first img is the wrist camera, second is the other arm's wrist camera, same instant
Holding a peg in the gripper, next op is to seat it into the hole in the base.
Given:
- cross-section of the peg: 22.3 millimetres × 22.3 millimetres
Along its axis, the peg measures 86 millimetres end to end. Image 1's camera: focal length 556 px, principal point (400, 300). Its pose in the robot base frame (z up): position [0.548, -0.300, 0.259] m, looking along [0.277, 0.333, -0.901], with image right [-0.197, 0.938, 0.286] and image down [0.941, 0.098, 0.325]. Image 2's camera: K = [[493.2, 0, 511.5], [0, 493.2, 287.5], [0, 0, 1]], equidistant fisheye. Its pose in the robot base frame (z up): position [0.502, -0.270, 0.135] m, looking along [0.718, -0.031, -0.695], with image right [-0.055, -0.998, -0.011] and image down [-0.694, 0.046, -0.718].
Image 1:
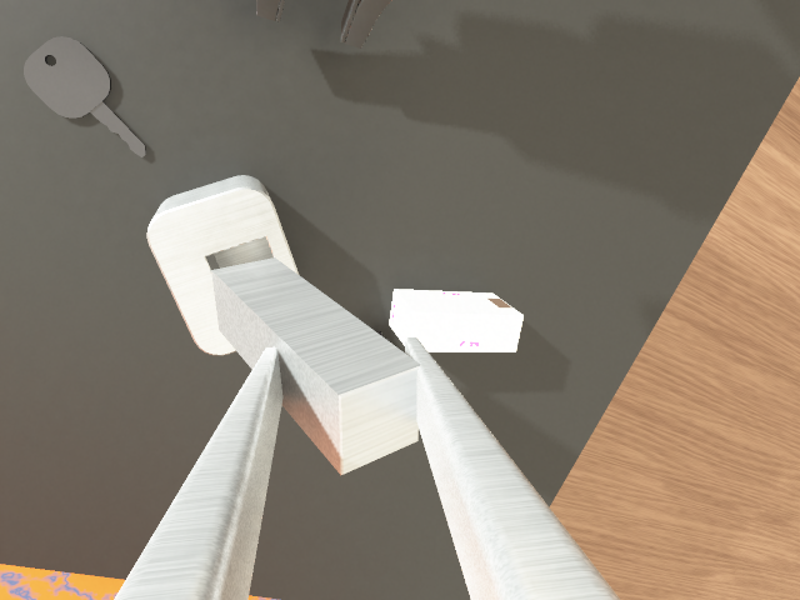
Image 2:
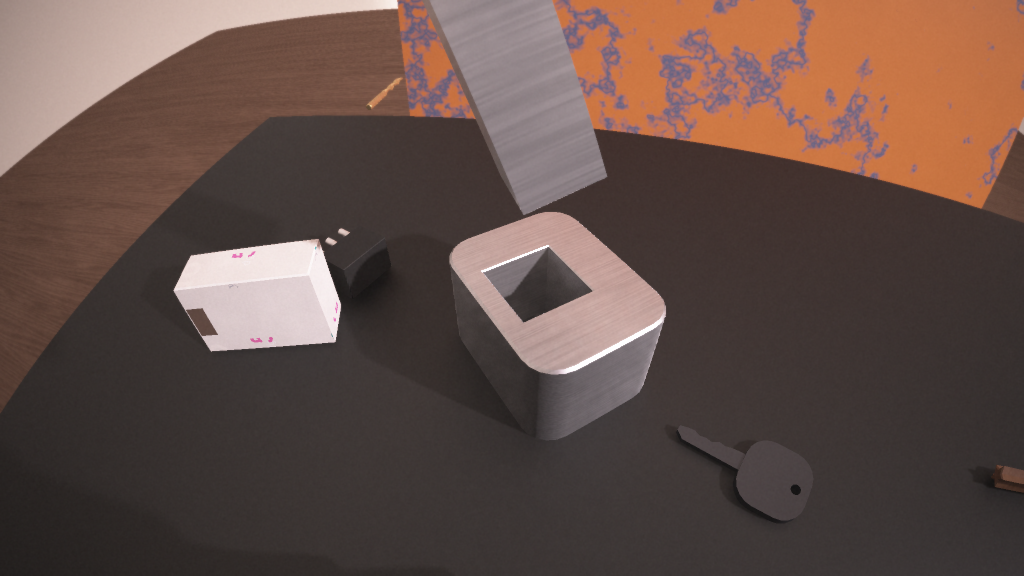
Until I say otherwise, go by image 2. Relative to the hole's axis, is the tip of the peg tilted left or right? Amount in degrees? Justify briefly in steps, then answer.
Tip at (551, 177)
30 mm back along its center line: (511, 72)
If it were straight, that would be at (555, 65)
The difference has a component of 43.3 px left
At about 4.44 px/mm, that's 43.3 / 4.44 = 9.8 mm
Its rear end leans asin(9.8 / 30) = 19° that way, so its tip points right
Answer: right, 19 degrees

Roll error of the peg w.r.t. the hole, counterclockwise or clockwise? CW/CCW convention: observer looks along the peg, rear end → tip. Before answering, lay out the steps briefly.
Across its tip, its midline runs from (513, 194) to (588, 160)
Matched to the hole, that would run from (517, 198) to (583, 157)
So it's rolled about 14° clockwise
Answer: clockwise

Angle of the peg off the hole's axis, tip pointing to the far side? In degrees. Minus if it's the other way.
1

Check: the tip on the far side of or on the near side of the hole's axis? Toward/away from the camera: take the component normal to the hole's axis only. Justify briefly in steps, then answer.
Image 2: tip at (551, 177), hole at (537, 280)
Image 1: tip at (246, 293), hole at (247, 274)
Let g be the gap along the axis, d the offset away from image 2's camera, and s the offset to the right in image 2
s ≈ 2.9 mm
In image 2 it looks 26.6 mm out along the axis: 0.73 g + 0.68 d - 0.01 s = 26.6
In image 1 it looks 6.4 mm out along the axis: 0.29 g + 0.89 d - 0.35 s = 6.4
Solving: g = 41.2 mm, d = -5.1 mm
Answer: near side

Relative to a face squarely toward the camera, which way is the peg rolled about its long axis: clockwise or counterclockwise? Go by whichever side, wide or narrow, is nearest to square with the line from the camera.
counterclockwise
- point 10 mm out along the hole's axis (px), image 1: (248, 281)
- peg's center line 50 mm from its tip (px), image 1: (312, 355)
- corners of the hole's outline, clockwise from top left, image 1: (205, 256), (265, 236), (286, 291), (228, 311)
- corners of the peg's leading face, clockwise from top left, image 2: (502, 176), (573, 145), (605, 178), (525, 214)
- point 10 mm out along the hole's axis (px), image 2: (537, 256)
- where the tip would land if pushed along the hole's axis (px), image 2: (545, 291)
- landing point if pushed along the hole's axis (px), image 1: (243, 262)

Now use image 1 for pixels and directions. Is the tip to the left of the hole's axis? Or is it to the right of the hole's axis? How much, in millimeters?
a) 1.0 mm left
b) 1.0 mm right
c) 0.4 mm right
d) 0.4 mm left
a

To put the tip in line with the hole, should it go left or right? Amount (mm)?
right, 1.0 mm
